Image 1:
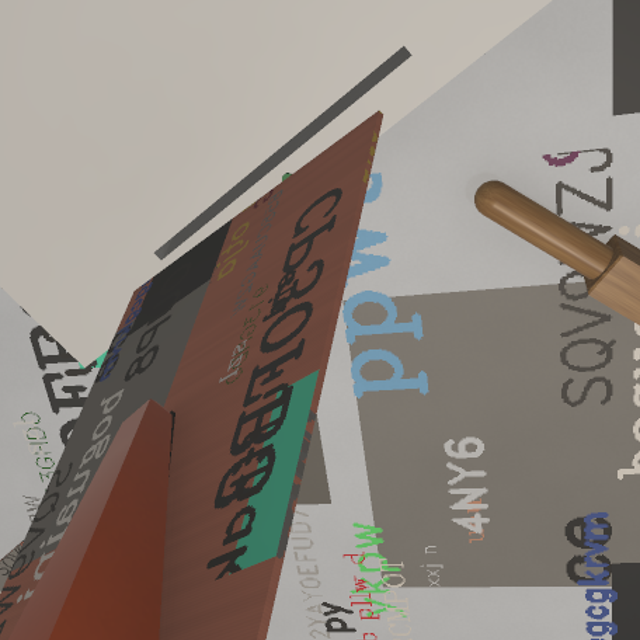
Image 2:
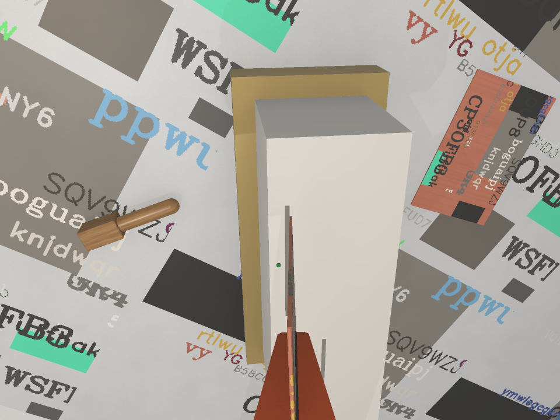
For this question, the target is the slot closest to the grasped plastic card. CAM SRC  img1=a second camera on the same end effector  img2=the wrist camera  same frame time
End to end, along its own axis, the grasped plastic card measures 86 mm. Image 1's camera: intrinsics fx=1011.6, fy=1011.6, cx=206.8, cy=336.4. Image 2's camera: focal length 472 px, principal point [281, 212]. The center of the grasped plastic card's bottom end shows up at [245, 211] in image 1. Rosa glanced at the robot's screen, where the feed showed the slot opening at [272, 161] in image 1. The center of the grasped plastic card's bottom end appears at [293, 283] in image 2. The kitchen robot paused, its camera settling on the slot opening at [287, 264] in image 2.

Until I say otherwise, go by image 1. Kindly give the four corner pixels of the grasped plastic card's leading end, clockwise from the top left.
[139, 286], [371, 115], [375, 119], [143, 289]
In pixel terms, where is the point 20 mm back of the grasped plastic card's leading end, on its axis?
[213, 300]
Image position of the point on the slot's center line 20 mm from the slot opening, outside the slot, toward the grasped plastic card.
[254, 209]
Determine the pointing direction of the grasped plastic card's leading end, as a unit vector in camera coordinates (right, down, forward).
[0.24, -0.69, 0.69]
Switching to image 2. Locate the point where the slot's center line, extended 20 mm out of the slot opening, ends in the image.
[294, 292]
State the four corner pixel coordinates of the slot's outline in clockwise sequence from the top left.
[284, 206], [289, 206], [289, 315], [285, 315]
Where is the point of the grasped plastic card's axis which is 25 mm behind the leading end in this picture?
[293, 312]
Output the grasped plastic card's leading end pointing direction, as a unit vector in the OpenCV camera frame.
[0.02, -0.25, 0.97]
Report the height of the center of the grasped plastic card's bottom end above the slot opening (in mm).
17
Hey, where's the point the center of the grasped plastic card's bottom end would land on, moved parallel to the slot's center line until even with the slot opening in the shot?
[287, 259]
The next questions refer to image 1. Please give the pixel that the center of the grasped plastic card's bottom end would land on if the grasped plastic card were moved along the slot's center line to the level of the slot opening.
[261, 170]
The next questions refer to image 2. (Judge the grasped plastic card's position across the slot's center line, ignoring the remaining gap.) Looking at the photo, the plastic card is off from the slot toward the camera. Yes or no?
Yes
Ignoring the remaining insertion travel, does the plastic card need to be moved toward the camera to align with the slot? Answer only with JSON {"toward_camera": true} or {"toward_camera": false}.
{"toward_camera": false}
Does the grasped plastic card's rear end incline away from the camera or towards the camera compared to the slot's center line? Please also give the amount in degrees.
13° towards
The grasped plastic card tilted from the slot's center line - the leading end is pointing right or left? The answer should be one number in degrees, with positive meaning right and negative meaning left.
5
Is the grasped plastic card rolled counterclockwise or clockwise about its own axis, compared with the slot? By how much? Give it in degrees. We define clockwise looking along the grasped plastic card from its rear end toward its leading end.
1° counterclockwise
